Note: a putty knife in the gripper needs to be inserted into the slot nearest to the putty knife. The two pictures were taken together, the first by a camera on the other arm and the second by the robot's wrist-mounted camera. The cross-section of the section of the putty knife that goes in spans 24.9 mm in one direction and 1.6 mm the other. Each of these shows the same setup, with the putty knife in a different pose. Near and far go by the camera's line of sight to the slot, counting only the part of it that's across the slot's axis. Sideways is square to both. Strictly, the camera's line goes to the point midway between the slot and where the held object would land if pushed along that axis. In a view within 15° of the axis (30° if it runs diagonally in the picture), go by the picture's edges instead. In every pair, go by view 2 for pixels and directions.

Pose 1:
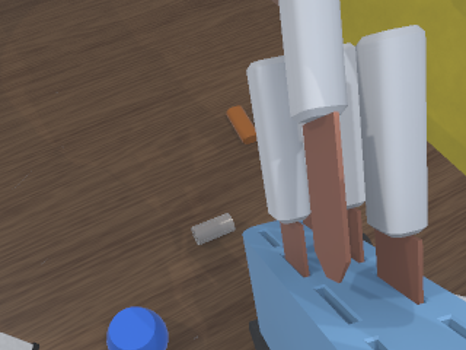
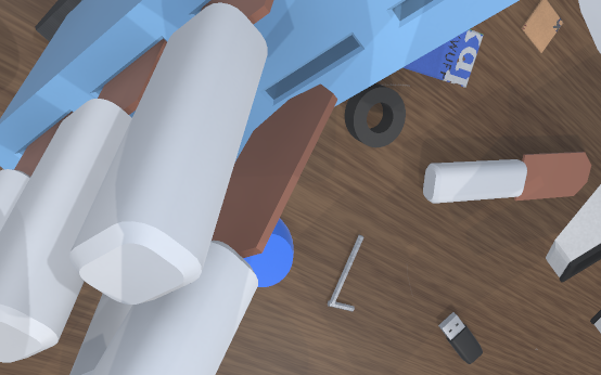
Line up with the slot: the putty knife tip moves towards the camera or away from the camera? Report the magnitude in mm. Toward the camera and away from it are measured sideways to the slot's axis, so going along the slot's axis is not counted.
Away, 0.2 mm

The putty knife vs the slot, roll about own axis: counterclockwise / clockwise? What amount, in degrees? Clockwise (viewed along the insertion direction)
0 deg

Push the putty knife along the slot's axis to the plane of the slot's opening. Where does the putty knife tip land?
(310, 70)

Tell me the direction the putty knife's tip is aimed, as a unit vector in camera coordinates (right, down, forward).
[0.29, -0.81, 0.50]

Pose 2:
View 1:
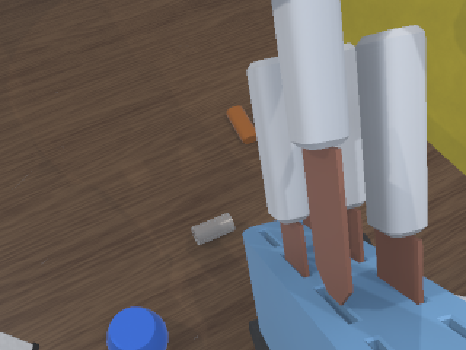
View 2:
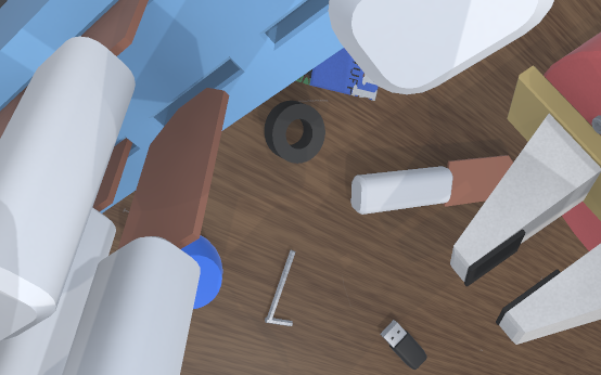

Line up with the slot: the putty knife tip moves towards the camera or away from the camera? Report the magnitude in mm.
0.0 mm

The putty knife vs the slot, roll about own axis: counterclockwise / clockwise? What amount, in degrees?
0 deg

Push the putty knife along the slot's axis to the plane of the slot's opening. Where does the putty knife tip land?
(194, 96)

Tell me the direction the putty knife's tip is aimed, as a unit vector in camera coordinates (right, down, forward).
[0.00, -0.82, 0.57]

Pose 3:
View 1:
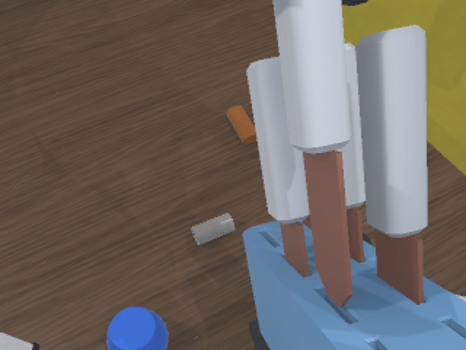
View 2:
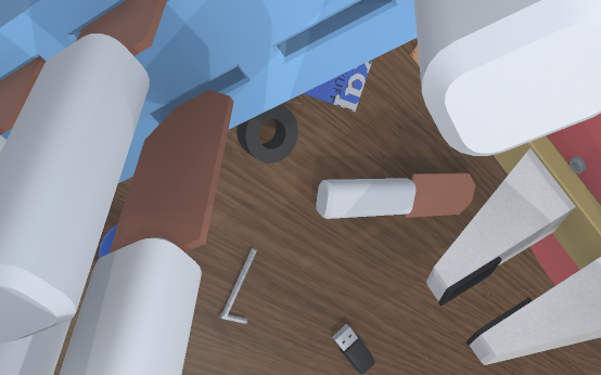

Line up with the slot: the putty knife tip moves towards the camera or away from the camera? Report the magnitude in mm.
Towards, 0.5 mm

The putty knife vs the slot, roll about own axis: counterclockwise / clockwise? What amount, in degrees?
0 deg

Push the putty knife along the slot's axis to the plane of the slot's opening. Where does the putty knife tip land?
(193, 99)

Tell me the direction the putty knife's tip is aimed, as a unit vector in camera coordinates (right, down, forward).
[0.00, -0.82, 0.57]

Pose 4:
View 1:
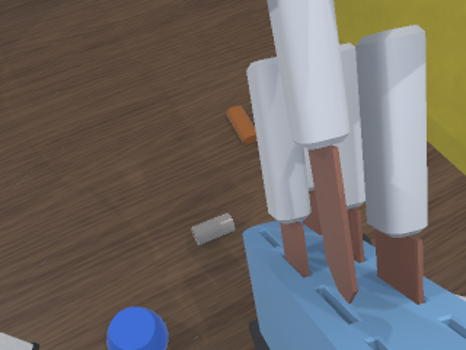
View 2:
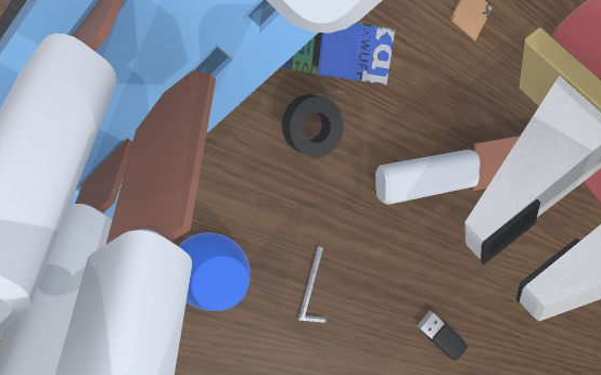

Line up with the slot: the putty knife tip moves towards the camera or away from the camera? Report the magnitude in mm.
Away, 2.2 mm

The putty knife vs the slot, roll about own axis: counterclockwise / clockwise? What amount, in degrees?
Clockwise, 6 deg

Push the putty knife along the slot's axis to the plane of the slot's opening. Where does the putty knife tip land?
(180, 77)

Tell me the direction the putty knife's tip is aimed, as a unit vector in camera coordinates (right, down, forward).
[-0.02, -0.84, 0.53]

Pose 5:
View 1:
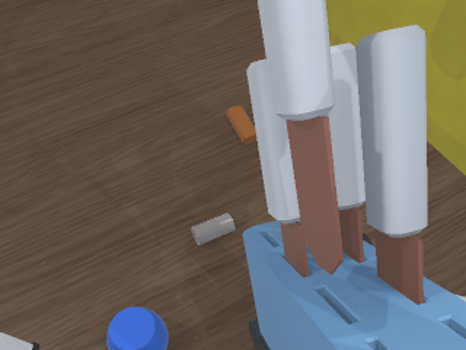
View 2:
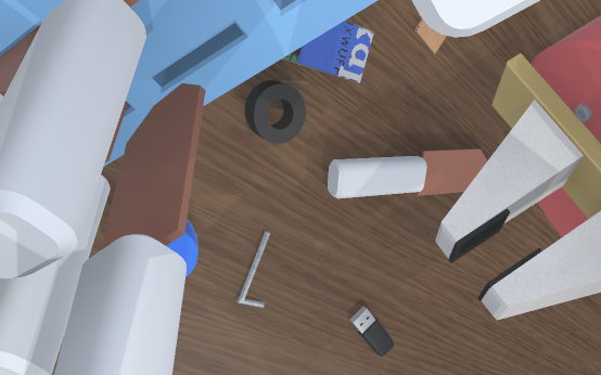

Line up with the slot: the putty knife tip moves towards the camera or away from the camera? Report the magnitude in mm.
Towards, 5.5 mm

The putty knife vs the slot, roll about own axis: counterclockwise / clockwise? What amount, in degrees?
Counterclockwise, 4 deg

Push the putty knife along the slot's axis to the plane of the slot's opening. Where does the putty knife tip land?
(175, 71)

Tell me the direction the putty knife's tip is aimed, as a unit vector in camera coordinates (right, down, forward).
[-0.05, -0.82, 0.56]

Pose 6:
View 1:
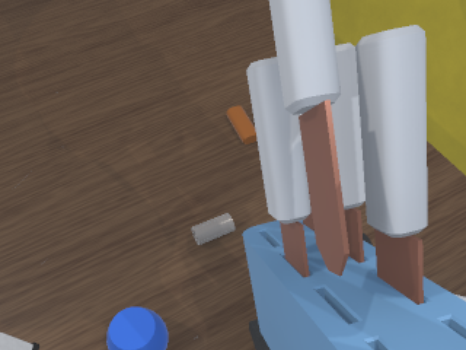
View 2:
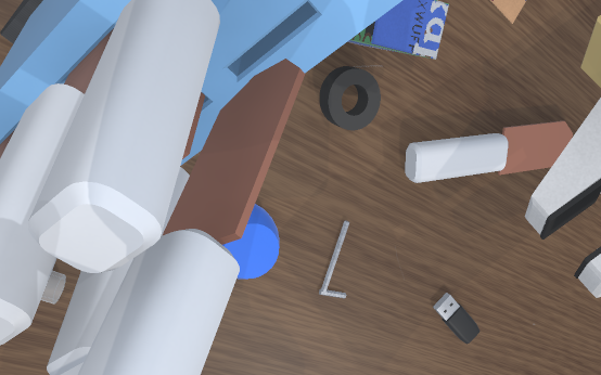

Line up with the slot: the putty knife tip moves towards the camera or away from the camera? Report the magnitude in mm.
Away, 1.6 mm

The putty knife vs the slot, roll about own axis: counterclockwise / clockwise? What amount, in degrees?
Clockwise, 3 deg

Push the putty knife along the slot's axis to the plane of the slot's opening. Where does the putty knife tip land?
(276, 38)

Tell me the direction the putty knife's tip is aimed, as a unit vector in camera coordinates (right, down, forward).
[0.21, -0.86, 0.47]
